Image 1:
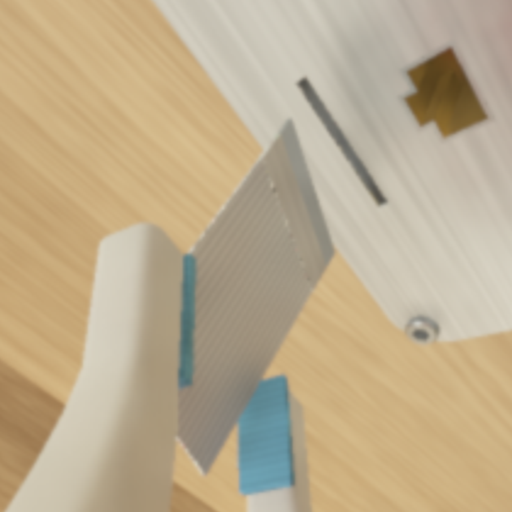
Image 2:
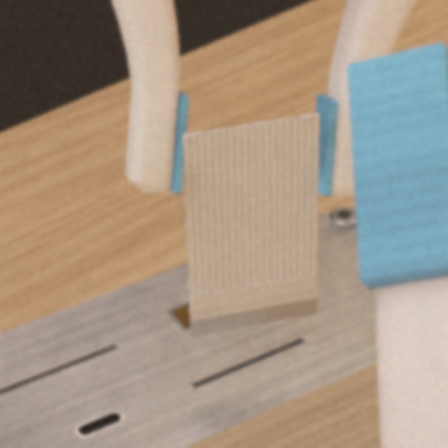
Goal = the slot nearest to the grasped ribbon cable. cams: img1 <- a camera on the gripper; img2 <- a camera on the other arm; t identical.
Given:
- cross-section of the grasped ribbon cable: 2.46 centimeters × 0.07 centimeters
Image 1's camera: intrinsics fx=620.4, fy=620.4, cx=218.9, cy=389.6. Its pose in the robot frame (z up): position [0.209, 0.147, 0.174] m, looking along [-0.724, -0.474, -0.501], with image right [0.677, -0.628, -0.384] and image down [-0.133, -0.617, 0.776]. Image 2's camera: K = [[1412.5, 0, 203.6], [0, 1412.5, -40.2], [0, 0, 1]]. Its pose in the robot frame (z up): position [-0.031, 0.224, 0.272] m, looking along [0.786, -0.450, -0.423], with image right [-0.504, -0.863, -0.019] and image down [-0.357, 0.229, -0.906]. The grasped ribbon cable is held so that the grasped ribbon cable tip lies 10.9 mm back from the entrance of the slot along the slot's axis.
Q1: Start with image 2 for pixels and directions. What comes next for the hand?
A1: Tilt the grasped ribbon cable's tail end 5° farther from the camera, pivoting on its tip. Twist it 18° counterclockwise, as seen from its tail end. Move the grasped ribbon cable 1.0 mm left and 2.0 mm farther from the camera. Then slide it straight in.
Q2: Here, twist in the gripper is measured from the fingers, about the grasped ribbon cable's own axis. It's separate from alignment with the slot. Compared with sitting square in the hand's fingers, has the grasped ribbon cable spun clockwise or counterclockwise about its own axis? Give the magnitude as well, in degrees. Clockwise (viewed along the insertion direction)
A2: counterclockwise, 1°
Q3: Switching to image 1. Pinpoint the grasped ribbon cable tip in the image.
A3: (313, 191)
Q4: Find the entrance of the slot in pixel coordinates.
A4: (345, 146)
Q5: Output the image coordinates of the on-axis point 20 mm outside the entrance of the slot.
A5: (307, 224)
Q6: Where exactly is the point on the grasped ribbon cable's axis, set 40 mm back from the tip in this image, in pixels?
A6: (192, 377)
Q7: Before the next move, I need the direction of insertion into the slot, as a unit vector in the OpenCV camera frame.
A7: [0.38, -0.78, 0.50]
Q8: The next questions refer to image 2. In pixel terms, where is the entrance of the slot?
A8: (249, 361)
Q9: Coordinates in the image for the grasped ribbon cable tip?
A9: (254, 323)
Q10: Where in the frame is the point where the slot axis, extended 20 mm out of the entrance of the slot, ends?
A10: (248, 278)
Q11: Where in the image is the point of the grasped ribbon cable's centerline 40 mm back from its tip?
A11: (252, 156)
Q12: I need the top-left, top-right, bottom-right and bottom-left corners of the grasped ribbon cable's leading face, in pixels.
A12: (192, 333), (313, 311), (314, 313), (193, 336)
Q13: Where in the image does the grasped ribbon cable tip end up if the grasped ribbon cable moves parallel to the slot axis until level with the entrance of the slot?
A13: (254, 368)
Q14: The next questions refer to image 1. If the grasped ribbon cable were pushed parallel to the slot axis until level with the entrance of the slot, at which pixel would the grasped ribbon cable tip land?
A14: (333, 151)
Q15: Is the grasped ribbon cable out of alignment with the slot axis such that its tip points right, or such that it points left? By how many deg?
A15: right, 5°
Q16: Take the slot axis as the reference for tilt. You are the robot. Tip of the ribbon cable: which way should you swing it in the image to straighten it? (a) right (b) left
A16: b
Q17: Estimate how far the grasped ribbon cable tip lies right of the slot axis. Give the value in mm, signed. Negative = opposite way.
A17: -1.4
